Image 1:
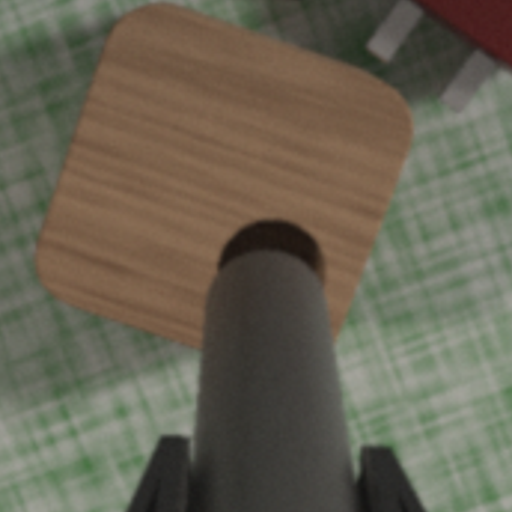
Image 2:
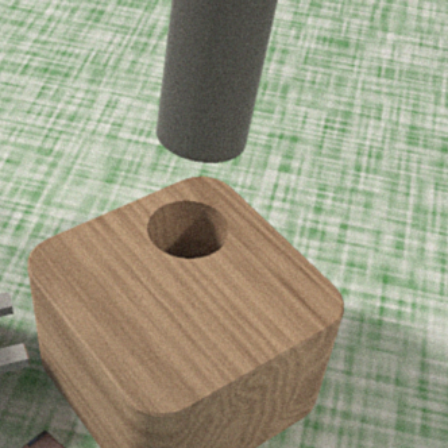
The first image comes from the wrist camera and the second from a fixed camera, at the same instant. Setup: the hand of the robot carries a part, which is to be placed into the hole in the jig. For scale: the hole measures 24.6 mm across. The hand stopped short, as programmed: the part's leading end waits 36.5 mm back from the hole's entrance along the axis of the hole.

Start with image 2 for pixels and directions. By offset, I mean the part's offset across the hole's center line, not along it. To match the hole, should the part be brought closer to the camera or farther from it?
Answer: Farther
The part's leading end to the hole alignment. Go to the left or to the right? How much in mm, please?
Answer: Left, 2 mm
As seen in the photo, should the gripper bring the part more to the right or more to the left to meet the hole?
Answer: It should bring it more to the left.
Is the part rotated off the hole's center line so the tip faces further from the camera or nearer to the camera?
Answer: Nearer
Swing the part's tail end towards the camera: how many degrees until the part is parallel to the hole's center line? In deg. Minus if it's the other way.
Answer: 5
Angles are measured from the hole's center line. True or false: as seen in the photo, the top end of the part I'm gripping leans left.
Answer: False
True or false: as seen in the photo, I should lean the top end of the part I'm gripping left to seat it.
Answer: True
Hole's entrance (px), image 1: (271, 272)
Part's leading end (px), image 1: (265, 308)
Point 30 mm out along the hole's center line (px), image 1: (277, 304)
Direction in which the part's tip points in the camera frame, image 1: [0.04, -0.28, 0.96]
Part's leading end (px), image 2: (201, 135)
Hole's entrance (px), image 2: (188, 228)
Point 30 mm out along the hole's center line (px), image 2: (193, 149)
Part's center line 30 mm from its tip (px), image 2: (219, 28)
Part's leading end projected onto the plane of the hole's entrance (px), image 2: (193, 234)
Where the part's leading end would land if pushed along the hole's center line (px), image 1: (259, 268)
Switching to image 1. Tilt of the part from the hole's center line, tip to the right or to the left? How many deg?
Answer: Right, 1 degree
